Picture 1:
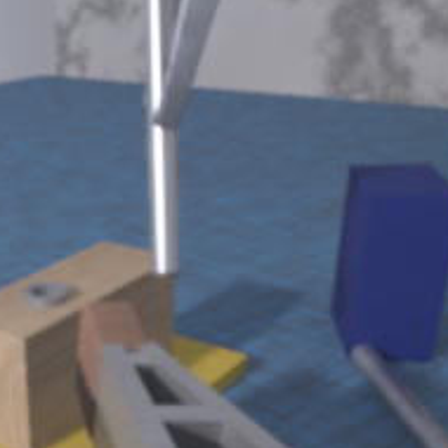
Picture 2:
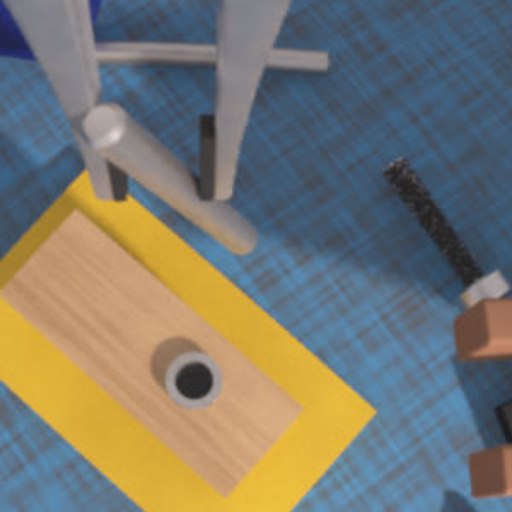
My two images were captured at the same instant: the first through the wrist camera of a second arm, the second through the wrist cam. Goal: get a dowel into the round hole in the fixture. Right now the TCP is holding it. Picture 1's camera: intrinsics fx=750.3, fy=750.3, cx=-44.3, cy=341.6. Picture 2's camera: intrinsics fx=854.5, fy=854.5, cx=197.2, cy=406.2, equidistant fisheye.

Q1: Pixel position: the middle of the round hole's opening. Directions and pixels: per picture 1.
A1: (45, 290)
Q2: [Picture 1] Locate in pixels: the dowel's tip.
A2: (166, 276)
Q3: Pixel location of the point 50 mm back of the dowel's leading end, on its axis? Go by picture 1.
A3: (160, 56)
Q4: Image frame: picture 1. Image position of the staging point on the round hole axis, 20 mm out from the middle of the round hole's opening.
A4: (42, 214)
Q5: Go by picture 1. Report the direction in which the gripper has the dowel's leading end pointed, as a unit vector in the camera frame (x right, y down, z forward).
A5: [0.05, 0.99, 0.10]
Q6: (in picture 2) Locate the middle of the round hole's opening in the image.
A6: (194, 380)
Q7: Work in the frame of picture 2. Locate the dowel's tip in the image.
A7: (243, 239)
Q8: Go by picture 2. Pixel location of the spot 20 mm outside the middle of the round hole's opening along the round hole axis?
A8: (193, 370)
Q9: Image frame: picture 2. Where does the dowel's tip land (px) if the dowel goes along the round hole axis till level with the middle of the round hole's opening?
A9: (241, 246)
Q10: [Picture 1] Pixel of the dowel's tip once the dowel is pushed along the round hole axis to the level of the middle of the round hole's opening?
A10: (165, 299)
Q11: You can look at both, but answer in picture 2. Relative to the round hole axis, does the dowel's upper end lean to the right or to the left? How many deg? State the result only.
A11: Left, 19.9°
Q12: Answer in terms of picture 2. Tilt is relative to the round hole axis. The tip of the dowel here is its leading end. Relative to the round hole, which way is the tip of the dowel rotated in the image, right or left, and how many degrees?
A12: Right, 19.9 degrees
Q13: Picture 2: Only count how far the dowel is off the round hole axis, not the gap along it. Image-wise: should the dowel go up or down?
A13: Down
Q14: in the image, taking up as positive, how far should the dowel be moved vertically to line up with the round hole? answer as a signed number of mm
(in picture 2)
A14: -28.2 mm
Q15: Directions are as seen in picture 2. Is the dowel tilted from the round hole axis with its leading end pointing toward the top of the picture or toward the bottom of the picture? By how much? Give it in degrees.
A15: Down, 0.3°
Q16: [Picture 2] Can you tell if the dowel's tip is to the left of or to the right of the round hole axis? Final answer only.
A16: Right
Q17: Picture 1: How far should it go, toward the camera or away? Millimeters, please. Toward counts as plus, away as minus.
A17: -7.1 mm
